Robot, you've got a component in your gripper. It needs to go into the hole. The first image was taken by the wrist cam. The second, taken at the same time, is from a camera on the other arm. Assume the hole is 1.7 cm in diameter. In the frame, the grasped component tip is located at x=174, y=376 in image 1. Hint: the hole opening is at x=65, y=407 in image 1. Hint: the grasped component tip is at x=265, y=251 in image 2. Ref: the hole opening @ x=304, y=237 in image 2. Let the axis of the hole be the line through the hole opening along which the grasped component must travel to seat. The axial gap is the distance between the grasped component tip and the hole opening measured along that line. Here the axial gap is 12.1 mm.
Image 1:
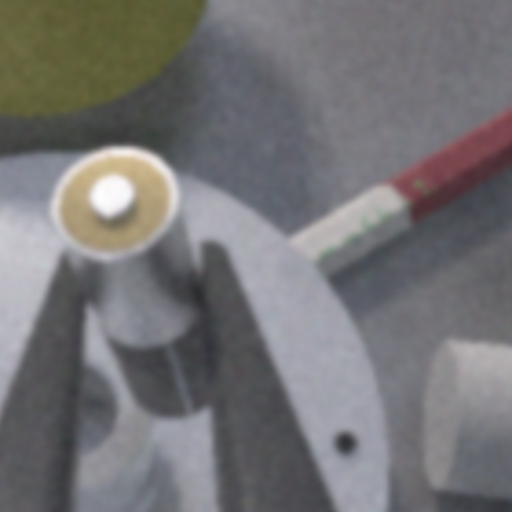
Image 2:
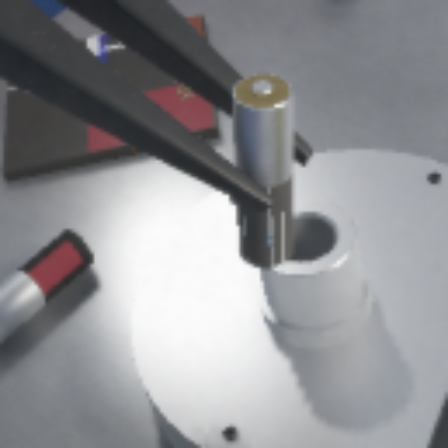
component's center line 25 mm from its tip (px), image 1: x=148, y=302
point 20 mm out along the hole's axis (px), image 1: x=56, y=364
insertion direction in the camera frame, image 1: [0.09, 0.44, 0.89]
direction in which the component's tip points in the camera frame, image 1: [0.24, 0.48, 0.84]
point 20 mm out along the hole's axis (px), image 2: x=294, y=185
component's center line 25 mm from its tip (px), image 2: x=264, y=174
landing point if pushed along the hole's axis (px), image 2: x=272, y=281
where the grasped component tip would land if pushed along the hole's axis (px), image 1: x=172, y=402
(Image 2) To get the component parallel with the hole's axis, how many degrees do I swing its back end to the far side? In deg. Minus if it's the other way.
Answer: -4.5
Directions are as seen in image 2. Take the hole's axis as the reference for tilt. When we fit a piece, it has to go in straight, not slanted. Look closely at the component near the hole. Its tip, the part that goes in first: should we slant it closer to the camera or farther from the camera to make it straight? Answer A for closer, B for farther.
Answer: B
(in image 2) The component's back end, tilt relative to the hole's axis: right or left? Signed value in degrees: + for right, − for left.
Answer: 8.1
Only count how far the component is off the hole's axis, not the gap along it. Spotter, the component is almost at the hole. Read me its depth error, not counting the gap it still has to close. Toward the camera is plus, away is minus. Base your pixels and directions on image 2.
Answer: +13.5 mm
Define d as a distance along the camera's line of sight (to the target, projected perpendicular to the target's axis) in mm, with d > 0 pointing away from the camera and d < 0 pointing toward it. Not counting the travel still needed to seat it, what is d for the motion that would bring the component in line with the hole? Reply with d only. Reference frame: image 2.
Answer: 13.5
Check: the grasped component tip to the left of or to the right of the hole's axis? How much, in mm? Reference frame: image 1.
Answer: right, 17.2 mm
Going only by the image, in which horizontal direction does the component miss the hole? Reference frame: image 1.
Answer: Rightward
